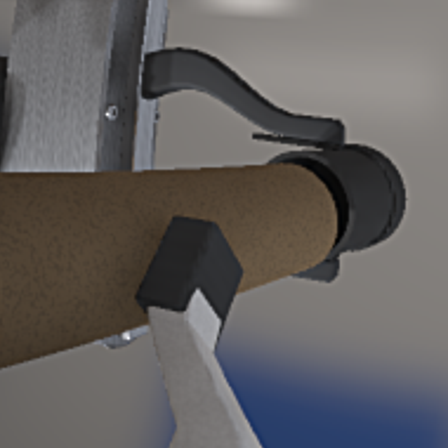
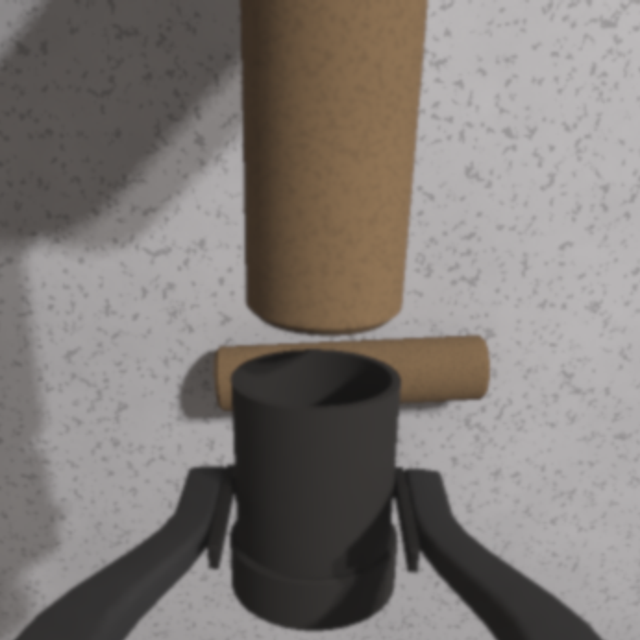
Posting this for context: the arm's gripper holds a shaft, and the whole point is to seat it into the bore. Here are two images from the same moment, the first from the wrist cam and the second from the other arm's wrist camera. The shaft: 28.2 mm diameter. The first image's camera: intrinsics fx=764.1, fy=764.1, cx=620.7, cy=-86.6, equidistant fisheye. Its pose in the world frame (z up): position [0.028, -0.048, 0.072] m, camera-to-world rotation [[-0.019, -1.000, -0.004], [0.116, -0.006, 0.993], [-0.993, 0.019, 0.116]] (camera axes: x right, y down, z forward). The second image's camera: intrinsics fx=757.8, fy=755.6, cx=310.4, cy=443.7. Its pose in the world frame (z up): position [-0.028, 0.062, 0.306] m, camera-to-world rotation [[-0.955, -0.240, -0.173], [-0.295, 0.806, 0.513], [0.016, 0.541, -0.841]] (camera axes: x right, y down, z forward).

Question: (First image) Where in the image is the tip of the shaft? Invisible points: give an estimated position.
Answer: [291, 216]

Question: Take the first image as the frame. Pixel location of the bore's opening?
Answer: [301, 207]

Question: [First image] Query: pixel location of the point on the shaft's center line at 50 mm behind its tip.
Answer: [182, 238]

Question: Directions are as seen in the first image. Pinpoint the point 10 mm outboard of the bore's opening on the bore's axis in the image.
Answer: [286, 210]

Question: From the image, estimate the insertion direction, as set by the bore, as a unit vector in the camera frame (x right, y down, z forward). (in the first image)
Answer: [0.00, 0.28, 0.96]

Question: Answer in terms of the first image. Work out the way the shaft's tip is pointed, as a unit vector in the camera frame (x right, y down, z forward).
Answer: [0.05, 0.27, 0.96]

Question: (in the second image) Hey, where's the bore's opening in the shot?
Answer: [315, 376]

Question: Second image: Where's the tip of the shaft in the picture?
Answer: [323, 312]

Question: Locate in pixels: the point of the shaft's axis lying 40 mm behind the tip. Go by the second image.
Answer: [331, 67]

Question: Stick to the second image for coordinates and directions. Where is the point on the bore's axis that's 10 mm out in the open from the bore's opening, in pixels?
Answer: [316, 324]

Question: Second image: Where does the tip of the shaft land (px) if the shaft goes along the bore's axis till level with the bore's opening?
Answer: [322, 372]

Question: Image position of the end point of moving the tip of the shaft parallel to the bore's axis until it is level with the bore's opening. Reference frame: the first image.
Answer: [308, 212]

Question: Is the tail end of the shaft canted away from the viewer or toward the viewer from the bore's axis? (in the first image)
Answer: away

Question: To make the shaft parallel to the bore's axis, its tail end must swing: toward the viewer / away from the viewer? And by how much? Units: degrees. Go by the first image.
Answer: toward, 3°

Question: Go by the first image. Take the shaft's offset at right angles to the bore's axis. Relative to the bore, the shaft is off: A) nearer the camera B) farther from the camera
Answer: A

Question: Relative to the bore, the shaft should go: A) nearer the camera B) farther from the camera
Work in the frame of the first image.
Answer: B

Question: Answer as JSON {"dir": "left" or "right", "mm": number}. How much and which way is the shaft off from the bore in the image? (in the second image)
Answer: {"dir": "right", "mm": 1.2}

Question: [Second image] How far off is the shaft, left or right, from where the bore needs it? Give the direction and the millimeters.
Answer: 1.2 mm right
